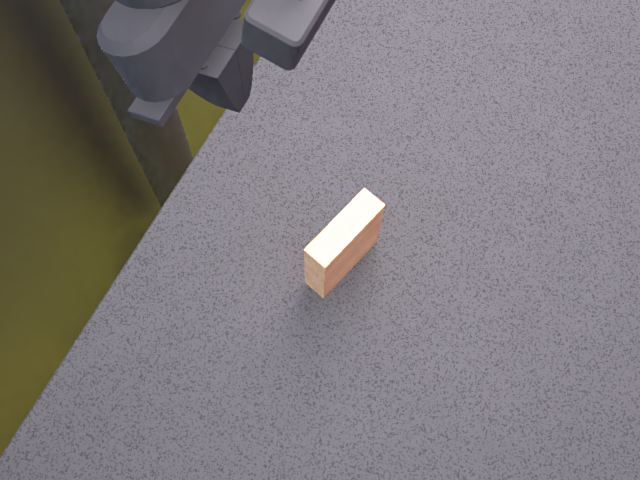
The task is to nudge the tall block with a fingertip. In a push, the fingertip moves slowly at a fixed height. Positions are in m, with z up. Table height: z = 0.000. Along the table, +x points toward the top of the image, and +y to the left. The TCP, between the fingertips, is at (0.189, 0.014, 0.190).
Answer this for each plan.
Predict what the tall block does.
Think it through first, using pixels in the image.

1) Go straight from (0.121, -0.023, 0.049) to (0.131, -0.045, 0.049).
Center of mass: (342, 245)
Path: (299, 286) to (329, 273)
Looking along the push, its line passes 0.020 m right of the center of mass.
Pushing on the right turns it counterclockwise.
Answer: It slides, and turns counterclockwise by about 15° (seen from above).
